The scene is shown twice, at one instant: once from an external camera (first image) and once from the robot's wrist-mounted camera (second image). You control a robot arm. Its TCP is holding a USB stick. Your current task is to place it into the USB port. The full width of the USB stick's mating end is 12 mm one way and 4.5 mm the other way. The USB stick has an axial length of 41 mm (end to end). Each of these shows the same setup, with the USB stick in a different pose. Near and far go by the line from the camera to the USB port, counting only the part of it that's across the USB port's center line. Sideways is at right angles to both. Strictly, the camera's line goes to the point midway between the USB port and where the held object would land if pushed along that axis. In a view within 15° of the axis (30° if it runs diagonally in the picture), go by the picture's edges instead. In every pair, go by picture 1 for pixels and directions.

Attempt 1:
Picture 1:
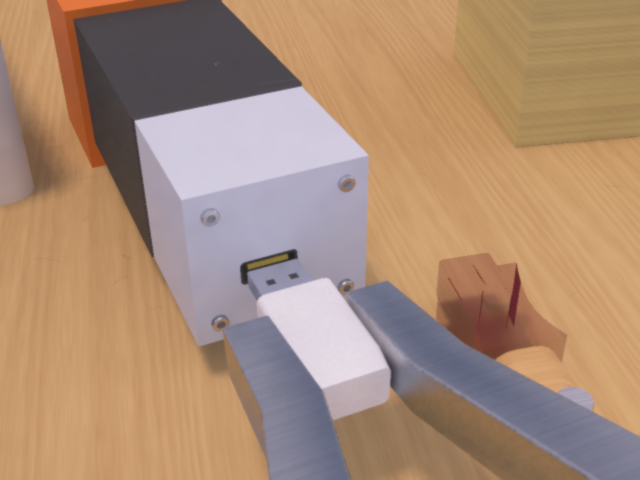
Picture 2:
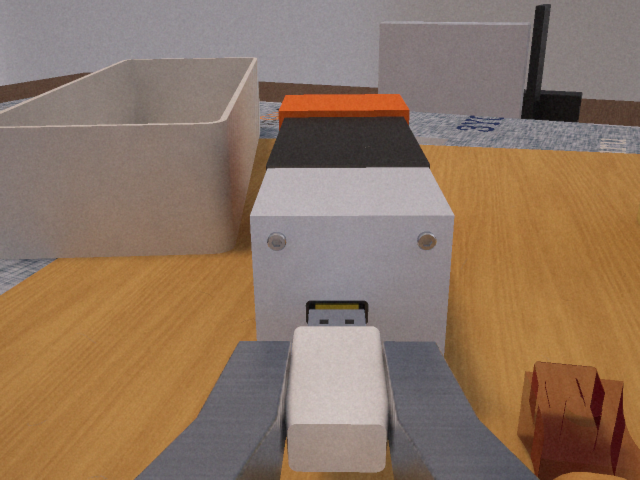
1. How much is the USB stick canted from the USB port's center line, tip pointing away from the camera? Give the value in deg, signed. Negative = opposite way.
0.0

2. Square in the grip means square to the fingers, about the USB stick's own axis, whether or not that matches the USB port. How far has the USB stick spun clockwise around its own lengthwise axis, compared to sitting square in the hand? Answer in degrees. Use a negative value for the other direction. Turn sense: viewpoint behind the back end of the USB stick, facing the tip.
0.0

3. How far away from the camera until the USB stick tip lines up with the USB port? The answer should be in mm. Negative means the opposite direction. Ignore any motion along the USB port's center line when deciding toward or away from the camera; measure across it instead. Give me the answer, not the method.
0.1
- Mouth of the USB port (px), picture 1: (269, 266)

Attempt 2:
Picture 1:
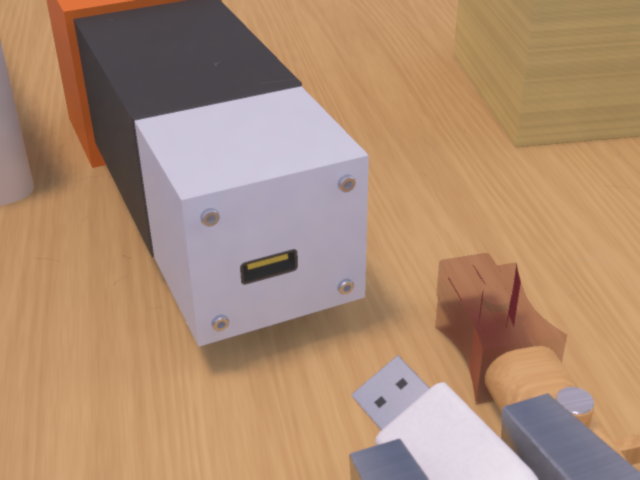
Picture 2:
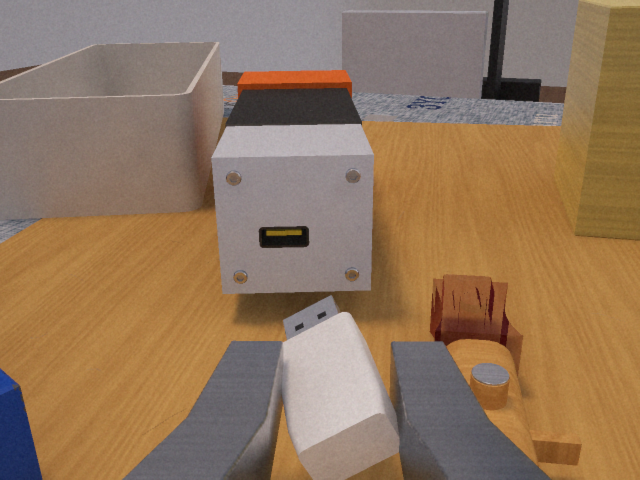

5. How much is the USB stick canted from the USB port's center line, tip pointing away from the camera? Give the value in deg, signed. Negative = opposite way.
-4.9

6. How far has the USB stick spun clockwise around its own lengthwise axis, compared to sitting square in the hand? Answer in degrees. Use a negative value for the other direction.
-25.6

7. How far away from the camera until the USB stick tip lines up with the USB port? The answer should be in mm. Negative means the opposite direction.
-4.3
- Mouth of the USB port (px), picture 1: (269, 266)
